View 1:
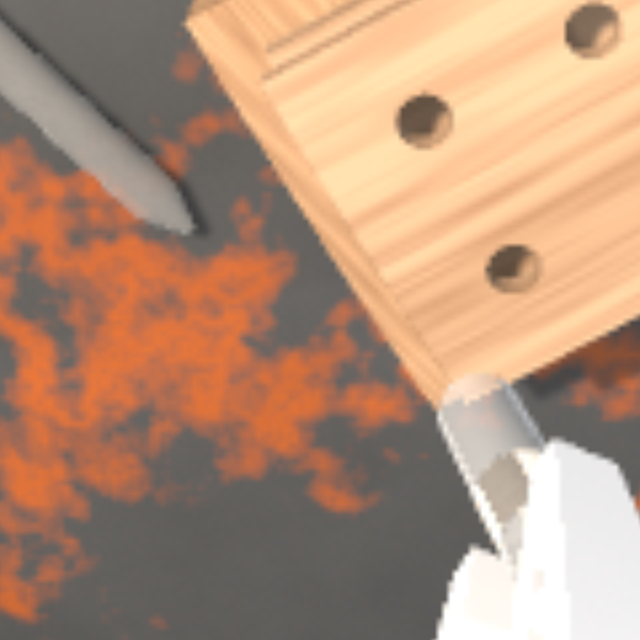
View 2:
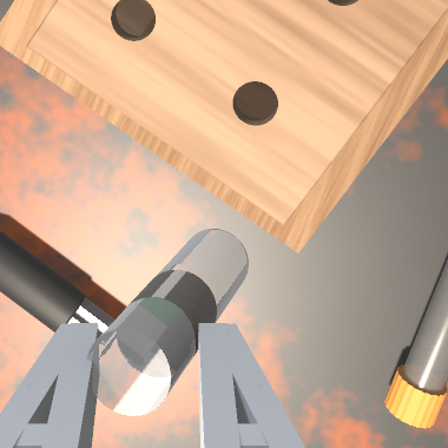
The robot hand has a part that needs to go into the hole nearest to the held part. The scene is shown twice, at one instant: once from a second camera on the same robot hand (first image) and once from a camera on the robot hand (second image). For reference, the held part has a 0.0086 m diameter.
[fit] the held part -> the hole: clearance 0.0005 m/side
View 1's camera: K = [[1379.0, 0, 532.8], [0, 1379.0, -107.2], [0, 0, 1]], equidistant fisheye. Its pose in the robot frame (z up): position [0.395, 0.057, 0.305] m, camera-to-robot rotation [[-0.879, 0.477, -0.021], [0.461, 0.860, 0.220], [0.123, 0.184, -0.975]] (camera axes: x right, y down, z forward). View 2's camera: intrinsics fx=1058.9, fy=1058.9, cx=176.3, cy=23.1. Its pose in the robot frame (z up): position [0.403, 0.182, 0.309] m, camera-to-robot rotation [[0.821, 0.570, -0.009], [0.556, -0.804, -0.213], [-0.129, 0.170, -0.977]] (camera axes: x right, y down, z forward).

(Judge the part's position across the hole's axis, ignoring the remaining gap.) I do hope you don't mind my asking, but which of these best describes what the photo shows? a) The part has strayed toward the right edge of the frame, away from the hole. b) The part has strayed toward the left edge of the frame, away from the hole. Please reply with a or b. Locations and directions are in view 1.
a
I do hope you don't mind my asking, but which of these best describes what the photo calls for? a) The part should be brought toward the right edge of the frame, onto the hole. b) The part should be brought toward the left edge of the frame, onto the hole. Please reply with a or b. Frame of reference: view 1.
b
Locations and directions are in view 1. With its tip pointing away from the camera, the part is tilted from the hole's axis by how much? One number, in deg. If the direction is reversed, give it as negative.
4
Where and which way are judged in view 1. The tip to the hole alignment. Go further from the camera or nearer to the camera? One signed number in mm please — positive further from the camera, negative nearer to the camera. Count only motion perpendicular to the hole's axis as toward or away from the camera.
-0.7
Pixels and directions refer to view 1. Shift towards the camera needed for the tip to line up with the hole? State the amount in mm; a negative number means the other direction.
0.7
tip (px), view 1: [476, 407]
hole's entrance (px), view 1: [424, 121]
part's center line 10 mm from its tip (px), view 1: [499, 450]
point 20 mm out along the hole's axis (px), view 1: [431, 167]
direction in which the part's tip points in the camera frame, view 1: [-0.26, -0.09, 0.96]
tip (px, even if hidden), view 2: [217, 259]
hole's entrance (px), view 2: [255, 103]
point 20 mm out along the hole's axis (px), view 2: [249, 128]
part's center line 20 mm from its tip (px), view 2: [175, 312]
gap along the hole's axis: 87.3 mm
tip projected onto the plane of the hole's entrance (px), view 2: [255, 98]
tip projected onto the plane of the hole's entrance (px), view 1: [431, 124]
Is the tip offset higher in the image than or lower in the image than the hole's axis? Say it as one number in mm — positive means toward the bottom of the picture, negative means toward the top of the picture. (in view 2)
-1.1
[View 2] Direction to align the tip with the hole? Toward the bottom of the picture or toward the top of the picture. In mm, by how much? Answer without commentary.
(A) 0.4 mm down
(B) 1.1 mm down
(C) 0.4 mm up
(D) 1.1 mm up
B
